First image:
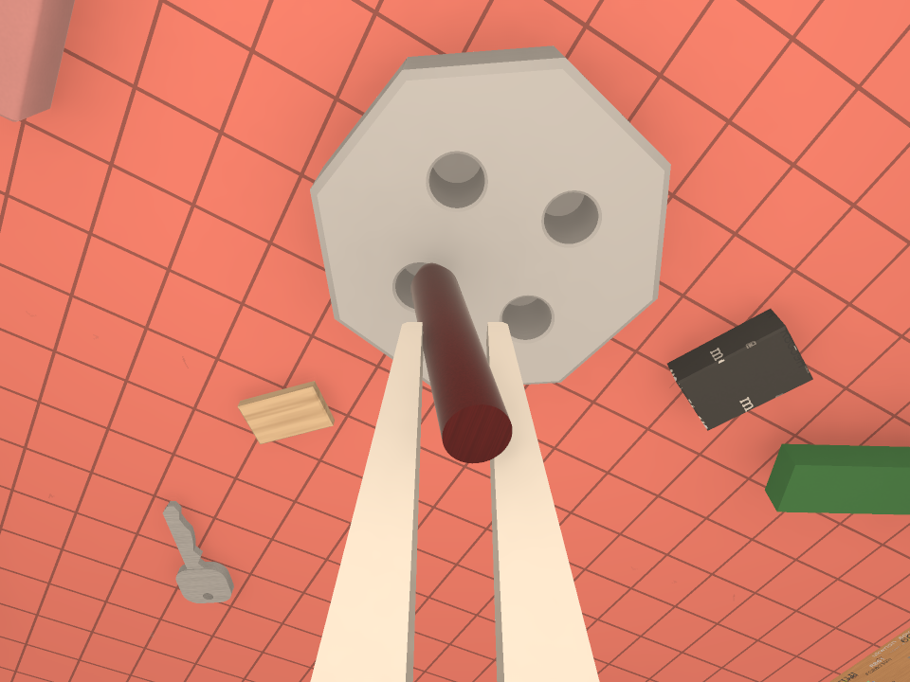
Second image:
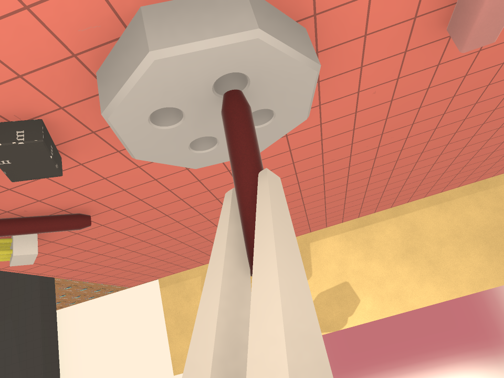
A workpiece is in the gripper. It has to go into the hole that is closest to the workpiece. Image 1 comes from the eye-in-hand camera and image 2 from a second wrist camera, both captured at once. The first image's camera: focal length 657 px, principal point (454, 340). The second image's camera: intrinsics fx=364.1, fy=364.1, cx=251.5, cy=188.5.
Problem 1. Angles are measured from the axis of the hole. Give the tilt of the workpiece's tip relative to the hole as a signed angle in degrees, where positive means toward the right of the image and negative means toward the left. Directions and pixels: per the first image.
-8°

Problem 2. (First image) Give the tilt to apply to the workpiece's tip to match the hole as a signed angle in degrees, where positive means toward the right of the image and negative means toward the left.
+8°

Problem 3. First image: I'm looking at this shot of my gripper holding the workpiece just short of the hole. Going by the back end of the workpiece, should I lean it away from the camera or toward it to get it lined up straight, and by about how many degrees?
Away from the camera, 4°

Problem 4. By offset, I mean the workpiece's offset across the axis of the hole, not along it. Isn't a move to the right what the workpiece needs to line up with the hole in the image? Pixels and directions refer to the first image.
No

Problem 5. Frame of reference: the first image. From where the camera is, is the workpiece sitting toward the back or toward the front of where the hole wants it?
front

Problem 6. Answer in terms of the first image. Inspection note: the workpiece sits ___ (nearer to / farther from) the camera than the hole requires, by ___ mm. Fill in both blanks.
Nearer to, 4 mm
